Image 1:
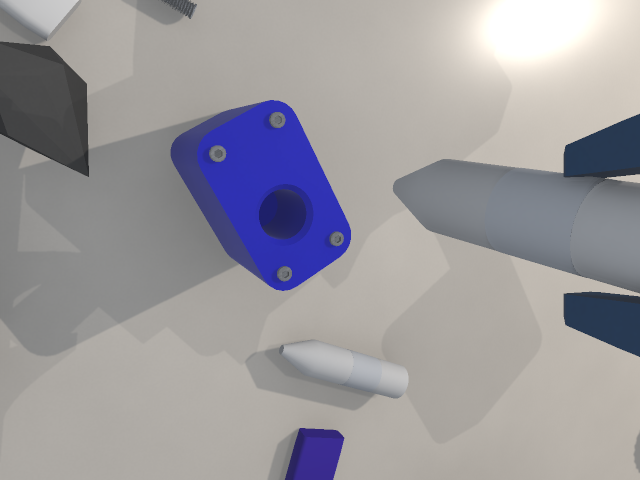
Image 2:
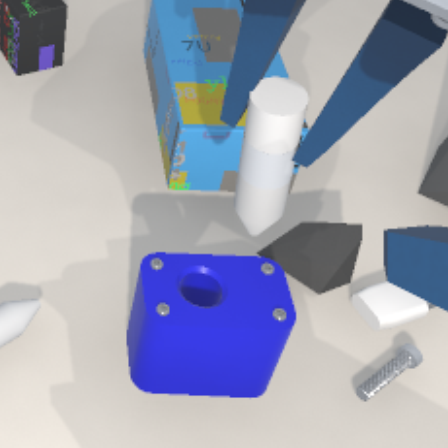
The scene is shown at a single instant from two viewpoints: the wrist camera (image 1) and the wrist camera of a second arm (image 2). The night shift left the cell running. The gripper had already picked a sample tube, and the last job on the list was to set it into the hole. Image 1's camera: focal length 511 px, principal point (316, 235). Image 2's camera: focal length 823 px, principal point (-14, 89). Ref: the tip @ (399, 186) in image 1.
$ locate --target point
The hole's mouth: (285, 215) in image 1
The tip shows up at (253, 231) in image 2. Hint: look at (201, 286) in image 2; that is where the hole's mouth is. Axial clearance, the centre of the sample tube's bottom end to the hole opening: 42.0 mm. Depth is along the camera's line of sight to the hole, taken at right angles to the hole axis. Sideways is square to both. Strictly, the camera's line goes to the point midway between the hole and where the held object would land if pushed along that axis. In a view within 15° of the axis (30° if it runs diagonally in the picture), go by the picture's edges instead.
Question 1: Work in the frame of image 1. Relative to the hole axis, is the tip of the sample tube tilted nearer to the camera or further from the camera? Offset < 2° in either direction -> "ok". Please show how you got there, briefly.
If it were straight, the sample tube would be seen about 34° from end-on
It's seen about 42° from end-on
Its back end leans 42 - 34 = 8° further from the camera, so its tip points nearer to the camera
=> nearer
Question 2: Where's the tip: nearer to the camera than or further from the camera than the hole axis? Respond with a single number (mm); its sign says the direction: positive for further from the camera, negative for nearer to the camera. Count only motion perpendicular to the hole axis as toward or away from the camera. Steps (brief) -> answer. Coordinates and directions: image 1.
Image 1: tip at (399, 186), hole at (285, 215)
Image 2: tip at (253, 231), hole at (201, 286)
Let g be the gap along the axis, d the offset away from image 1's camera, and s the offset downward in image 1
s ≈ -11.9 mm
In image 1 it looks 19.4 mm out along the axis: 0.38 g + 0.92 d + 0.11 s = 19.4
In image 2 it looks 19.4 mm out along the axis: 0.63 g - 0.72 d + 0.28 s = 19.4
Solving: g = 42.0 mm, d = 5.2 mm
=> 5.2
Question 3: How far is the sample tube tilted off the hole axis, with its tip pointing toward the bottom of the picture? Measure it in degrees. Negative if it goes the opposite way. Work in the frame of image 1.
-2
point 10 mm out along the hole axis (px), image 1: (299, 220)
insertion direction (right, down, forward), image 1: [-0.42, -0.16, 0.90]
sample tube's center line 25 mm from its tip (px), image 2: (264, 174)
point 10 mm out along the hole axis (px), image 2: (207, 267)
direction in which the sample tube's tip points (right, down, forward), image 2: [0.11, 0.72, 0.69]
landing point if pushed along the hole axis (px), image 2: (224, 318)
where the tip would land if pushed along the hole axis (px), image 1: (311, 175)
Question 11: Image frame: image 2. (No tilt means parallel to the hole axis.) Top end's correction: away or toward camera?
away
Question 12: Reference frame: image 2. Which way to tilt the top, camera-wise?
Away from the camera.
